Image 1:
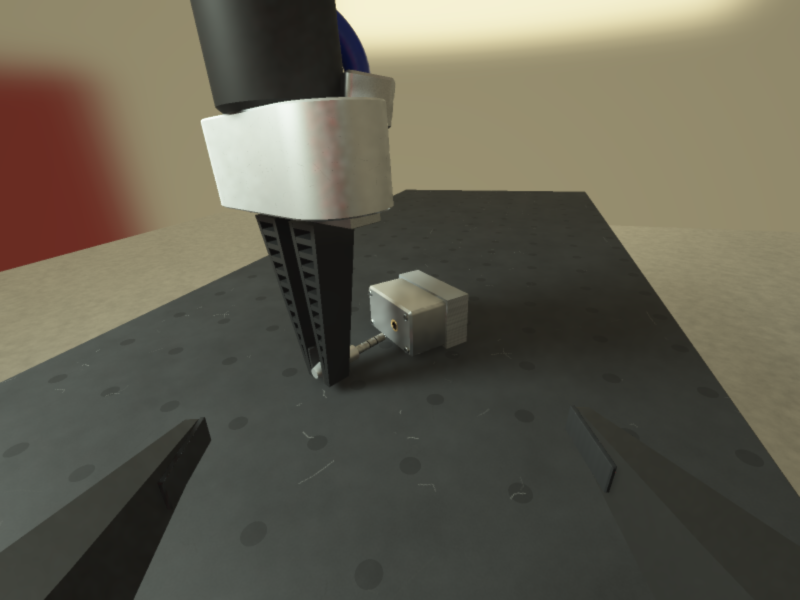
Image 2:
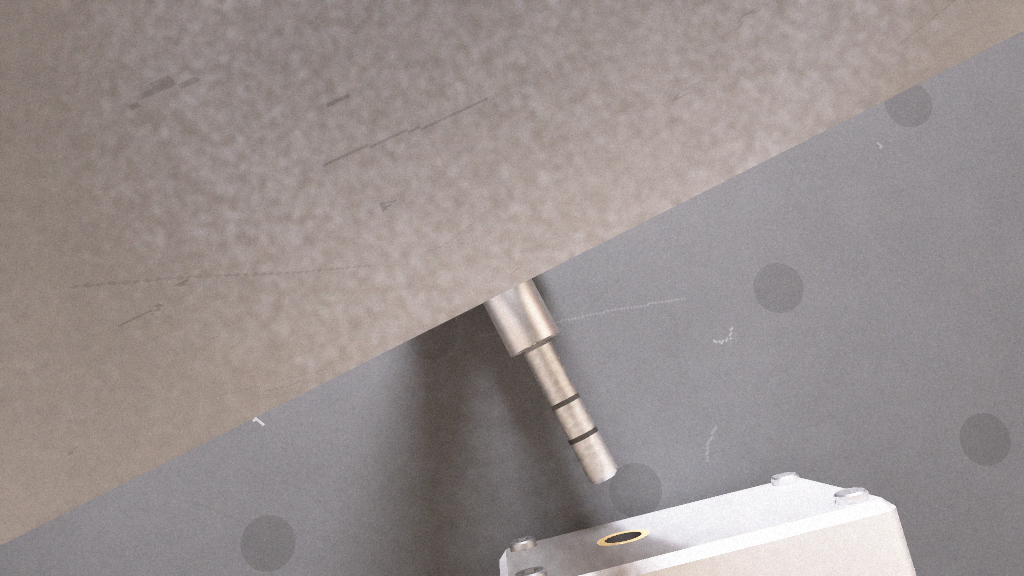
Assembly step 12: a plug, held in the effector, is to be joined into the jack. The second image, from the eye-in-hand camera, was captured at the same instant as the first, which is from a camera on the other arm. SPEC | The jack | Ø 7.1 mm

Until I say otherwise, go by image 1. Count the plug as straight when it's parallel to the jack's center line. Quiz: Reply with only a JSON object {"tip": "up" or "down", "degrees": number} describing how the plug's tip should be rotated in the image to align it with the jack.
{"tip": "down", "degrees": 8.2}
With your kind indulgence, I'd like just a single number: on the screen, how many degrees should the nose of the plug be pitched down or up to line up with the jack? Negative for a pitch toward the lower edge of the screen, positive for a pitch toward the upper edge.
-8.2°
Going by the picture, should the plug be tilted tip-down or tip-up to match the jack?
tip-down
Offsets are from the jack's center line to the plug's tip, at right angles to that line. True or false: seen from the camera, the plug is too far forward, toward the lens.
False
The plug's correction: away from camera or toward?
Toward the camera.
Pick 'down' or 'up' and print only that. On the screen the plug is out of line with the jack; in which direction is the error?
down
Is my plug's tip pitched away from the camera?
Yes.
